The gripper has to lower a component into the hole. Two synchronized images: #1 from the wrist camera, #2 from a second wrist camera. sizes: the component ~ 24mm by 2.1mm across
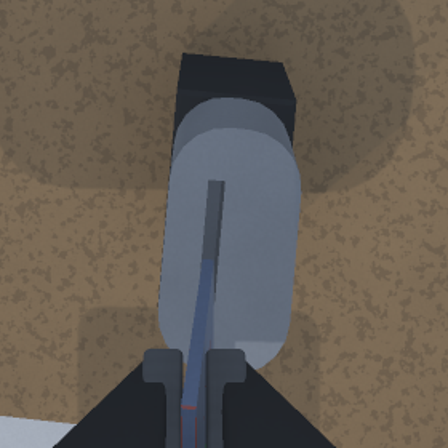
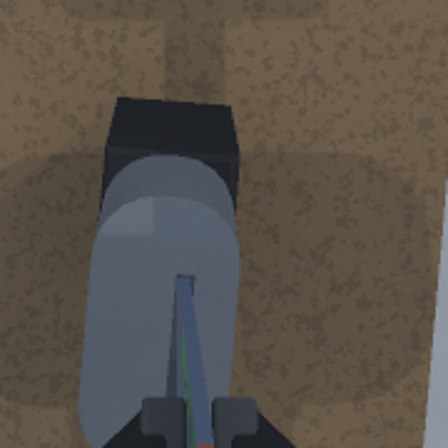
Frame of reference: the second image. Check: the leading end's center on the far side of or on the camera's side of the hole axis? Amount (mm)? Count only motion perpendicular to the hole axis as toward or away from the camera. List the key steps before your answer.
The second image: leading end at [183, 350], hole at [179, 343]
The first image: leading end at [208, 323], hole at [211, 242]
Let g be the gap along the axis, d the offset away from the second image's camera, and s the offset to the right in the second image
s ≈ 0.6 mm
In the second image it looks 0.9 mm out along the axis: 0.58 g + 0.81 d = 0.9
In the first image it looks 13.0 mm out along the axis: 0.52 g - 0.86 d = 13.0
Solving: g = 12.3 mm, d = -7.7 mm
So: 7.7 mm to the camera's side
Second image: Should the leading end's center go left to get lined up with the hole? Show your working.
Leading end at [183, 350], hole at [179, 343]
Gap along the axis ≈ 12.3 mm
Pushed straight in, it lands at [183, 301]
Its miss has a component of 3.4 px right
Scale that way ≈ 5.5 px/mm
Offset = 3.4 / 5.5 = 0.6 mm
So: yes
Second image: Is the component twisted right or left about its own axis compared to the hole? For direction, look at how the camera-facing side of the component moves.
left
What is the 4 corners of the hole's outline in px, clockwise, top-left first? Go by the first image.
[208, 179], [225, 181], [214, 304], [197, 302]
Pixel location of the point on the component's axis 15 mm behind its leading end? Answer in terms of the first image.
[200, 391]
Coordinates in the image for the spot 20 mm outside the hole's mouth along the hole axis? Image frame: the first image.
[211, 312]
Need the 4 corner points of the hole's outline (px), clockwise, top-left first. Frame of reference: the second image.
[176, 273], [195, 275], [183, 413], [164, 412]
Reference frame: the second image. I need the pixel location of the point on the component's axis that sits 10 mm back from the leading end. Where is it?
[188, 398]
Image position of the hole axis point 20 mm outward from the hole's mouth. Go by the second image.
[179, 437]
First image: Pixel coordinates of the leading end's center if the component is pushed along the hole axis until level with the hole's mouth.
[208, 279]
